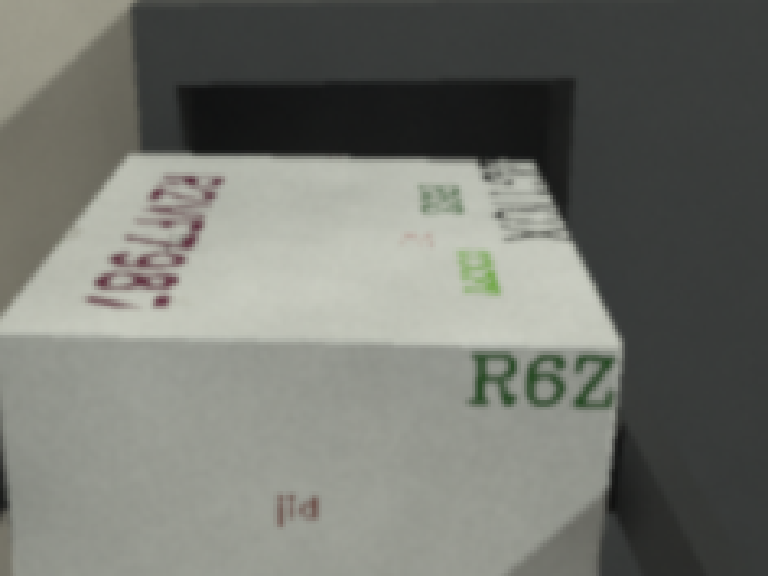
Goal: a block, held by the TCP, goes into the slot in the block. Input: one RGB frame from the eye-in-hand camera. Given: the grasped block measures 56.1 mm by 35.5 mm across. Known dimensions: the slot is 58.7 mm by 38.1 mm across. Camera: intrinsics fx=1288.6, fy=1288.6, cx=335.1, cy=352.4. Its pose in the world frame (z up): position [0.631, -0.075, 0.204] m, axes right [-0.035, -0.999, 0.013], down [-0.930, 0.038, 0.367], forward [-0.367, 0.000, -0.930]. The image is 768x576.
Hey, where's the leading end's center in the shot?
(329, 278)
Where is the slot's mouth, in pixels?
(375, 207)
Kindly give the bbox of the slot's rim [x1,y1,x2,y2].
[175, 78, 575, 328]
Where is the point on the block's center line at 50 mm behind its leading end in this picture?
(313, 424)
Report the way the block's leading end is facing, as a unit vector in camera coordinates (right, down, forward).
[0.03, -0.37, 0.93]
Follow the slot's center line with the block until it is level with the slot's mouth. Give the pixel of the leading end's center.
(328, 252)
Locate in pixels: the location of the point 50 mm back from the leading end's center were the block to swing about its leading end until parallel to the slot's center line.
(333, 423)
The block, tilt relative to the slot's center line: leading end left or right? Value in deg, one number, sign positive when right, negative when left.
+2
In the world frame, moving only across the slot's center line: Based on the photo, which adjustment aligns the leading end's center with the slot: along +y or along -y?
-y
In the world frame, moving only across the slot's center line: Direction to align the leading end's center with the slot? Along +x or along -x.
+x
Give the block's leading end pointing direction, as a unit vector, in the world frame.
[0.00, -0.04, -1.00]
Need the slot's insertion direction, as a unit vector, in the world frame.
[0.00, 0.00, -1.00]
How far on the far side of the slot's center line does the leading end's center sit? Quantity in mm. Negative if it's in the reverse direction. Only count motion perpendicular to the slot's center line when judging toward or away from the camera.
+6.3
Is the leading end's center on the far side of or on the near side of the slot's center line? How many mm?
Far side, 6.3 mm
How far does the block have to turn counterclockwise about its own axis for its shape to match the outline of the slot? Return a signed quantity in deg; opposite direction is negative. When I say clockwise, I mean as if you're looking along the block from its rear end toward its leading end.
+1
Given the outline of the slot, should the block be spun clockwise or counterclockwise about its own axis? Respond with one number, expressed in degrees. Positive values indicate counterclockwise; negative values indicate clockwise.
+1
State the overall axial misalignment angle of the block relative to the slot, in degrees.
2°
